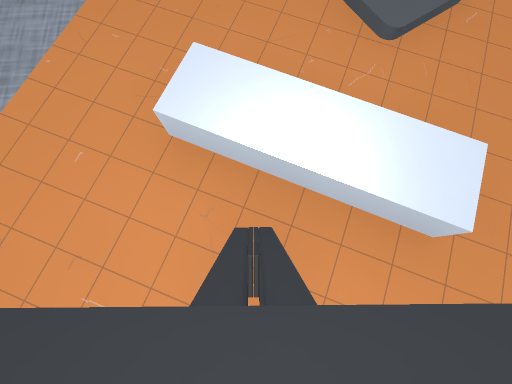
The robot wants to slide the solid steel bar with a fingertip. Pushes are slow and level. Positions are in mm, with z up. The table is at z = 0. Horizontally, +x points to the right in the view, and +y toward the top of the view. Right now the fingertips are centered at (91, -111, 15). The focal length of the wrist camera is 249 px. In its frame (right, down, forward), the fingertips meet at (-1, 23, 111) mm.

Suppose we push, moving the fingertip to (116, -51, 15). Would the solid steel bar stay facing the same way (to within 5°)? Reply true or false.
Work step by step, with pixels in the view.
The push goes from (253, 244) to (302, 124).
In the view, it goes mostly up.
The center of mass is at (312, 138).
The push's line passes left of the center of mass.
Pushing up, left of the center of mass, turns it clockwise.
Answer: false
